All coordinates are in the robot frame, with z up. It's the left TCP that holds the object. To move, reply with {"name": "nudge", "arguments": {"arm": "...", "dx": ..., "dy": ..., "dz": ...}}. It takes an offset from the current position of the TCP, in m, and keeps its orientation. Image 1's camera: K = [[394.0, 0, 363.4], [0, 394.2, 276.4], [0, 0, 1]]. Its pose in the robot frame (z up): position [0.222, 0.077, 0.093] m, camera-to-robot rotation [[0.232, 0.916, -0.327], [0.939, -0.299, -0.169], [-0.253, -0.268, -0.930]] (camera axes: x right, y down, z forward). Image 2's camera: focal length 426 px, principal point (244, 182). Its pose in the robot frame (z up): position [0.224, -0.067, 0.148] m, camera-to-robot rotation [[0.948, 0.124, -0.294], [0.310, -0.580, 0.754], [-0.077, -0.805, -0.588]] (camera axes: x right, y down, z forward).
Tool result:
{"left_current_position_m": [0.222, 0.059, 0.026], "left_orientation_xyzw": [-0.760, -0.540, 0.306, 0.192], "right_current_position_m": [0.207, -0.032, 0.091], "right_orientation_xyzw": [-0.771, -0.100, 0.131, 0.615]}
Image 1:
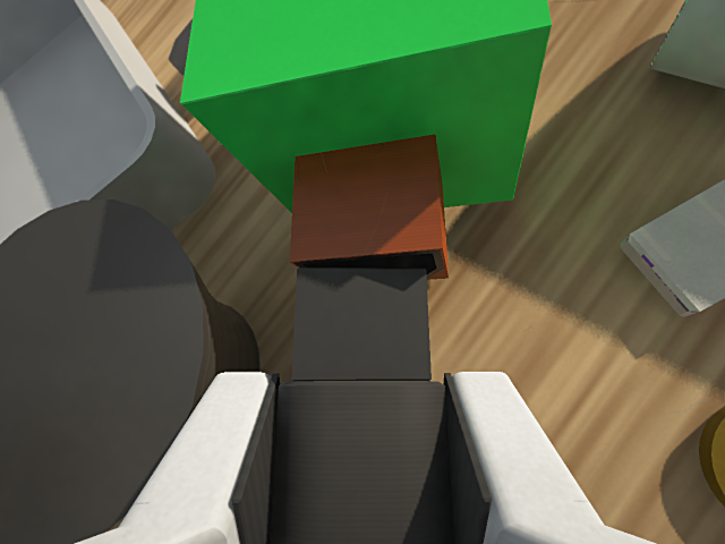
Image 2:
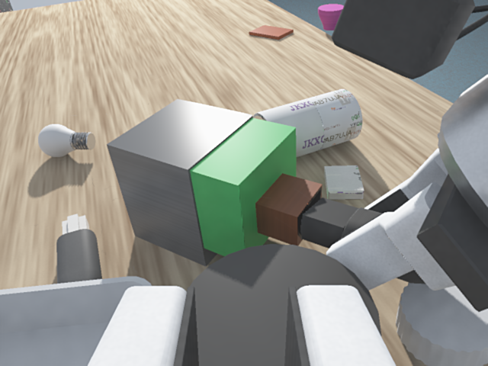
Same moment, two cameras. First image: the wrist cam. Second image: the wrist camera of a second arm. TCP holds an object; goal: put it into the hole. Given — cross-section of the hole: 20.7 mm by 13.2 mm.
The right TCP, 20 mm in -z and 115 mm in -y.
{"name": "nudge", "arguments": {"arm": "right", "dx": 0.000, "dy": -0.115, "dz": -0.020}}
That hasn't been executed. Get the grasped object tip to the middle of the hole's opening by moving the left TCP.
{"name": "nudge", "arguments": {"arm": "left", "dx": -0.001, "dy": 0.003, "dz": 0.000}}
